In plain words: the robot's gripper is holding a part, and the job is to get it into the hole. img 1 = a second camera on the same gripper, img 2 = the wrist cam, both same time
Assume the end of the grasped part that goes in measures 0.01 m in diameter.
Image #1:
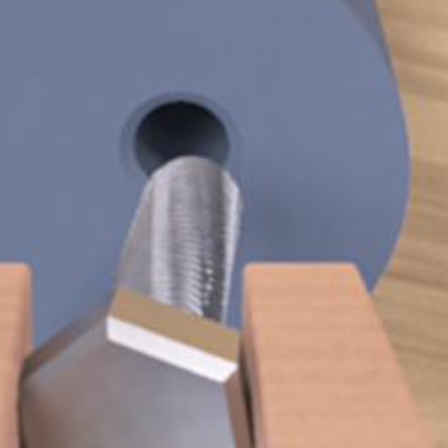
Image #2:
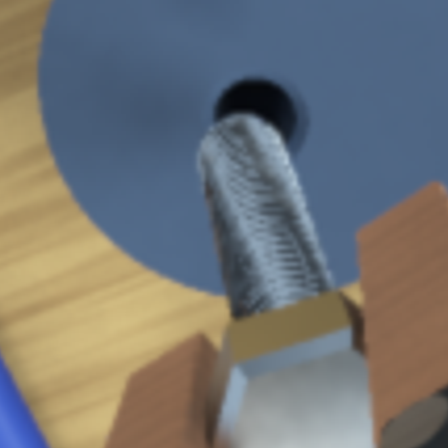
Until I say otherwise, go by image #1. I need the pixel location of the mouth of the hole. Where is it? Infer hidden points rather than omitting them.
(180, 150)
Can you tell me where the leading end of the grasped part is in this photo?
(192, 201)
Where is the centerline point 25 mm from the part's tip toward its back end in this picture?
(172, 283)
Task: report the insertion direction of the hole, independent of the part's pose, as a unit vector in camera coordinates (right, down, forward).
[0.09, -0.35, 0.93]
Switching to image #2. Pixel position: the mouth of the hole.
(254, 122)
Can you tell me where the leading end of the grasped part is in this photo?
(240, 153)
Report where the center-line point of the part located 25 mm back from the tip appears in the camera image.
(267, 248)
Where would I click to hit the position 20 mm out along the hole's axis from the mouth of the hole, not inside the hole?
(257, 171)
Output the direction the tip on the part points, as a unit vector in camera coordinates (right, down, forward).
[-0.16, -0.20, 0.97]
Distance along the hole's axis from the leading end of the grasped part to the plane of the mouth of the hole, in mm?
12 mm
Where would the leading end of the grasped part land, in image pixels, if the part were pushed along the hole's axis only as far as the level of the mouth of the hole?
(240, 125)
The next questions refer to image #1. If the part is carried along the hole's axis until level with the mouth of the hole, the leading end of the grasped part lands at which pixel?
(196, 157)
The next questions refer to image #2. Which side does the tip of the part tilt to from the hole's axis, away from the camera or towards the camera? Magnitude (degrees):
5 deg towards
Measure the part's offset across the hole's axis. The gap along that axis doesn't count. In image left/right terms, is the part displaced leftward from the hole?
Yes
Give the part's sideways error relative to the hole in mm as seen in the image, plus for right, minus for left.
-2 mm
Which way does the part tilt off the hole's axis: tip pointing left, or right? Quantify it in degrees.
6 deg left
